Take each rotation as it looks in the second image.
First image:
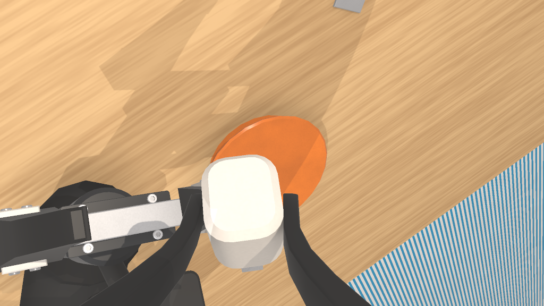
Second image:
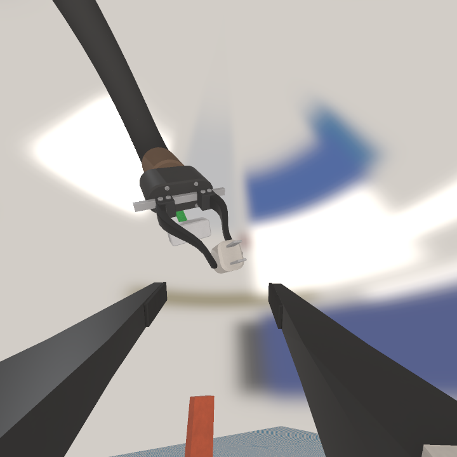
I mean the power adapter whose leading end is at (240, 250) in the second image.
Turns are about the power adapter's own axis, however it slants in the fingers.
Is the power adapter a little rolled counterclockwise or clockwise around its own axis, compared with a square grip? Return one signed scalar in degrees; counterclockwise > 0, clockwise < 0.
-8
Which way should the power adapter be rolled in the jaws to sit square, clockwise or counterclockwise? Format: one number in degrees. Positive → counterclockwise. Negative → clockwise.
8
